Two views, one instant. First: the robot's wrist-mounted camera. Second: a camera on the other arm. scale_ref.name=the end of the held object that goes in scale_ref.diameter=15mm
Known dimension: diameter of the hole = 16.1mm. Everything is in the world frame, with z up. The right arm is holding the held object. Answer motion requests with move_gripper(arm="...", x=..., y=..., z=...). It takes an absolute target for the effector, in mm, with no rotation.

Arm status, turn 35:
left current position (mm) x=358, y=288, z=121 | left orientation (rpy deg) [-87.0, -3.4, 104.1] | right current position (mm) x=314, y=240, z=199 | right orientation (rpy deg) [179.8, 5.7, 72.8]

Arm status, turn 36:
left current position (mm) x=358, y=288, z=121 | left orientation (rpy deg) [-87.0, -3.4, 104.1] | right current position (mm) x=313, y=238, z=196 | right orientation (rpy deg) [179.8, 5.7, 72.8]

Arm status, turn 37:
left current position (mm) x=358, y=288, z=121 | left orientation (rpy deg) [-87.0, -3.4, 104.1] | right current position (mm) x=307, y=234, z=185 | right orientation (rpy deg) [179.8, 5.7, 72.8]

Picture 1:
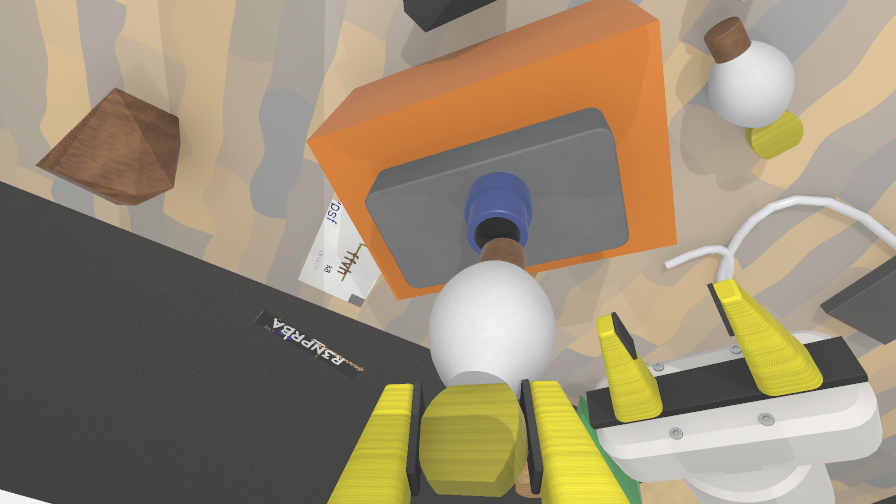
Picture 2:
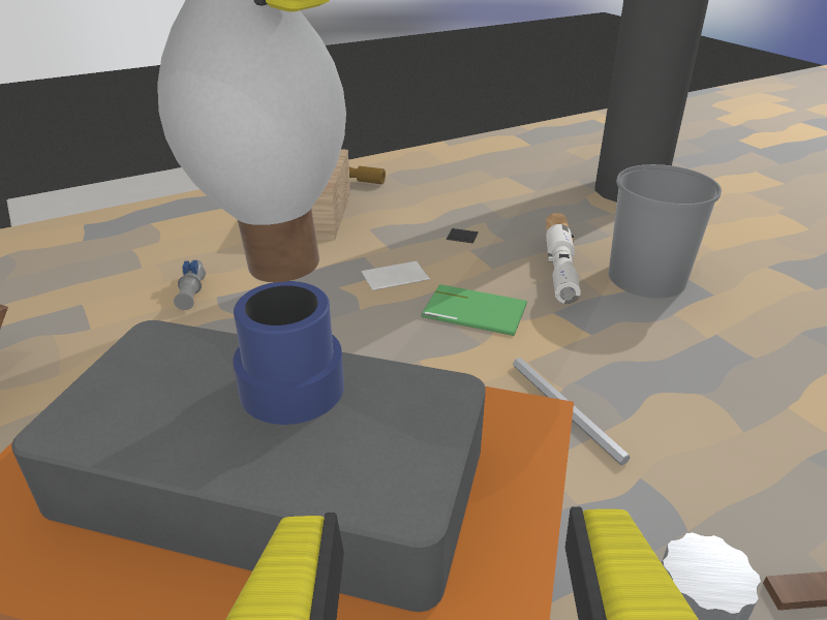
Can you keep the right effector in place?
move_gripper(arm="right", x=307, y=234, z=185)
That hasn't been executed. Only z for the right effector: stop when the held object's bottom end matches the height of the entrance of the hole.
move_gripper(arm="right", x=307, y=234, z=174)
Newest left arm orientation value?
[-87.0, -3.4, 104.1]
